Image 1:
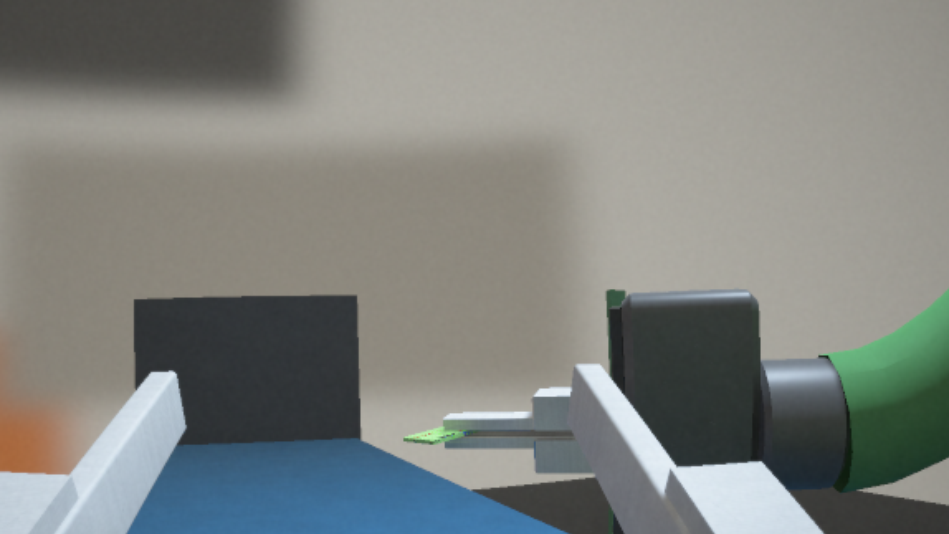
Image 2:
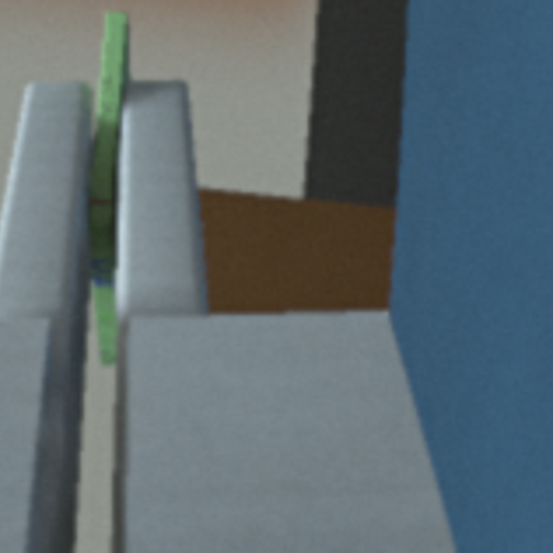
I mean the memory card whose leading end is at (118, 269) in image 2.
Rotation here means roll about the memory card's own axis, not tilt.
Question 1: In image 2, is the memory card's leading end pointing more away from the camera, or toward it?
Away
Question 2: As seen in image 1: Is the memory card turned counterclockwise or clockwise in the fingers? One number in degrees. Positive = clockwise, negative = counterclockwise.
-4
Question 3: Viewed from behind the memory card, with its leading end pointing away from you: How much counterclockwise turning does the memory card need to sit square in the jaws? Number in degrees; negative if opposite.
4
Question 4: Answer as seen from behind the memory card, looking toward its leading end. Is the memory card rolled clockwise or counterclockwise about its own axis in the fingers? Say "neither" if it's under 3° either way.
Clockwise
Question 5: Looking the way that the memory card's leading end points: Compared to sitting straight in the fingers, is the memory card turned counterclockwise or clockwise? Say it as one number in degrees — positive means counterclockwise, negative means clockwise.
-4
